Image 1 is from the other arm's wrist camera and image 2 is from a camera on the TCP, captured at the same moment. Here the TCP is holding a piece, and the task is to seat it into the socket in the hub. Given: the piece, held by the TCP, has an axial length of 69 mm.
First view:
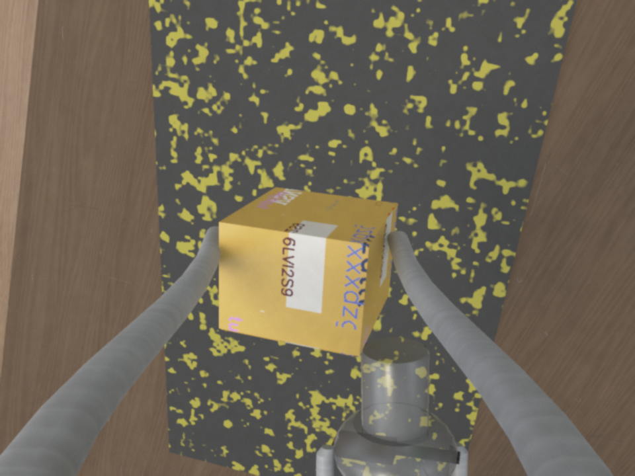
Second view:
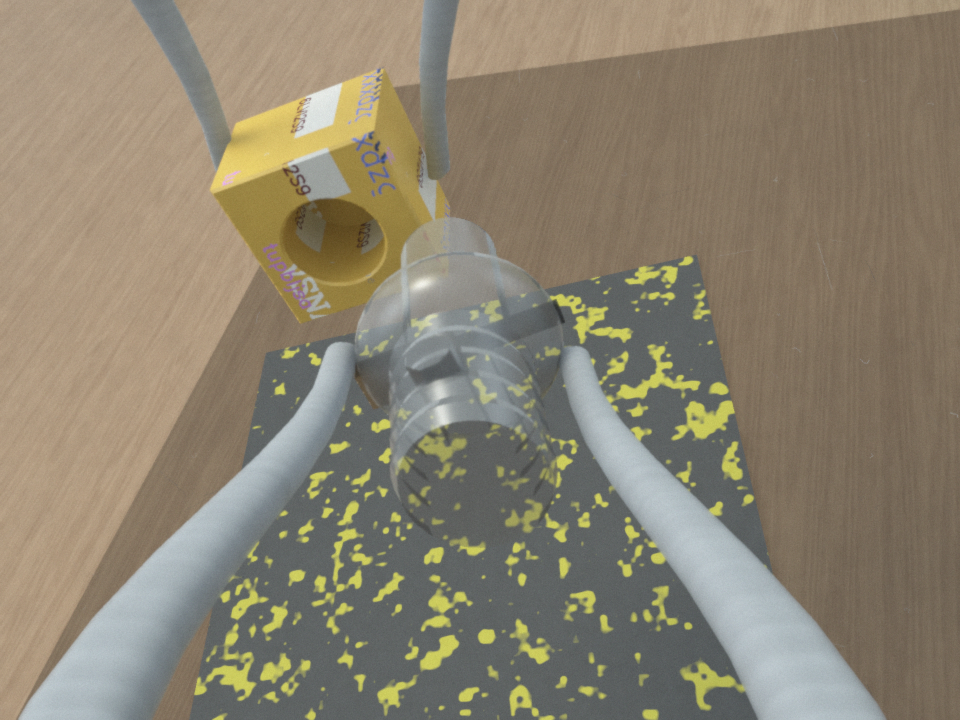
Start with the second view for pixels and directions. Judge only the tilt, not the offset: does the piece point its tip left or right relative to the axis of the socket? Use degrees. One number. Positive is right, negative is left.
-3
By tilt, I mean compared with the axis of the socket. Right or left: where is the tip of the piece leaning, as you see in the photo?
left
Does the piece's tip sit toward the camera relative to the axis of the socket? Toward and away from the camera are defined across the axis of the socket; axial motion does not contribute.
yes
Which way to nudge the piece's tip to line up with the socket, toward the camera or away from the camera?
away
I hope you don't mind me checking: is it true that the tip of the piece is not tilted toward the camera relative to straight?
Yes
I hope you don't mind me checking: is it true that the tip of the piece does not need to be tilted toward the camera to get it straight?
No
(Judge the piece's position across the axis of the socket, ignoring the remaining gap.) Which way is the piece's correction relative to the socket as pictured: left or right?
Left
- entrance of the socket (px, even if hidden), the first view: [309, 309]
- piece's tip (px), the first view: [394, 349]
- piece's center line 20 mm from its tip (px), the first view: [394, 411]
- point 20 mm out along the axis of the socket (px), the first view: [305, 369]
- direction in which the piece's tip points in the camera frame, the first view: [-0.03, -0.97, -0.23]
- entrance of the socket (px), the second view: [333, 243]
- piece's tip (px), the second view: [448, 258]
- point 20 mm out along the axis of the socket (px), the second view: [323, 300]
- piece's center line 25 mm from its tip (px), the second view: [456, 324]
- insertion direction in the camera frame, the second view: [-0.01, -0.68, 0.74]
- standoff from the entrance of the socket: 10.7 mm
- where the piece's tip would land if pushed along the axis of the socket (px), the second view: [449, 229]
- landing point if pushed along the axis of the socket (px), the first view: [398, 316]
